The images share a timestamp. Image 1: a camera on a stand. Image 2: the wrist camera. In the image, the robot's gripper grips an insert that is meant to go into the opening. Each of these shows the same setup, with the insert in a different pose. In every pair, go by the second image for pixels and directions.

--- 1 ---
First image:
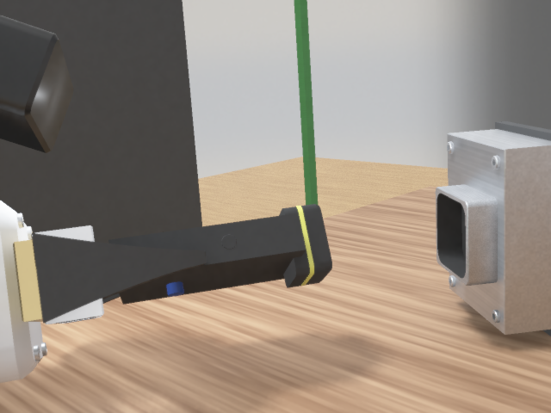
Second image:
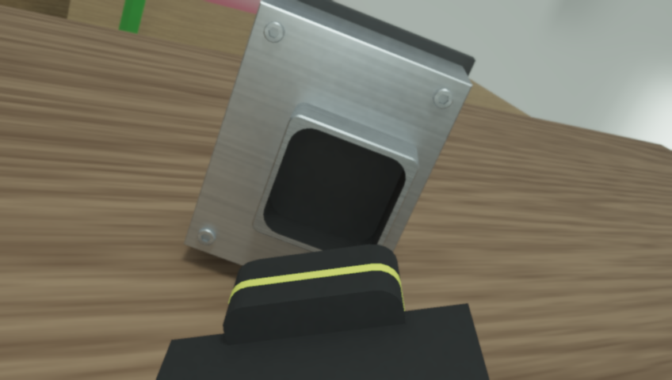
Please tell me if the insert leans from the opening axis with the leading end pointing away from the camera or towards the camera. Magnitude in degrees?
2 degrees towards
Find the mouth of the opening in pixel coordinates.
[333, 197]
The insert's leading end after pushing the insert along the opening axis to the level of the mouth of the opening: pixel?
[345, 192]

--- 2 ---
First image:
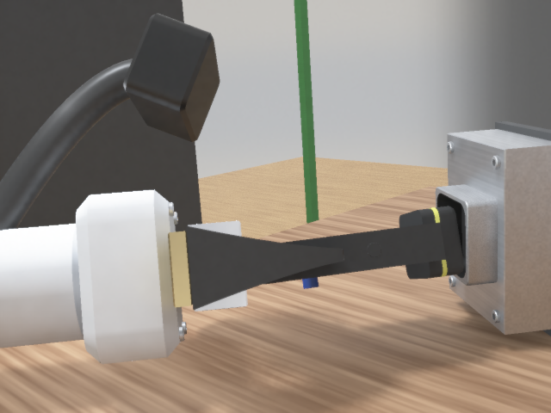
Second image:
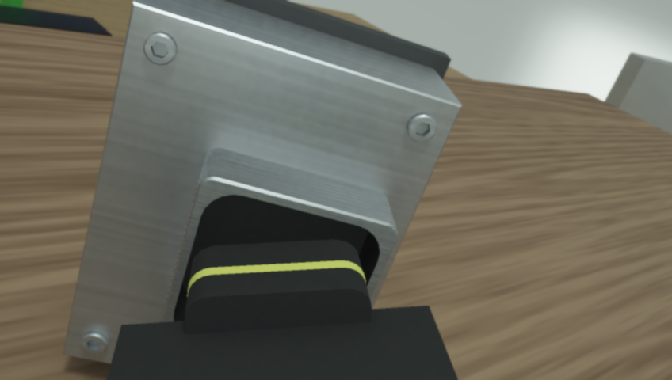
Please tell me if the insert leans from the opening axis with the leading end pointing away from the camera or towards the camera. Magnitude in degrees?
2 degrees towards
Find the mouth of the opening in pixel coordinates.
[275, 286]
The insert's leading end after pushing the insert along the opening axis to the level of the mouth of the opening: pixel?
[277, 298]
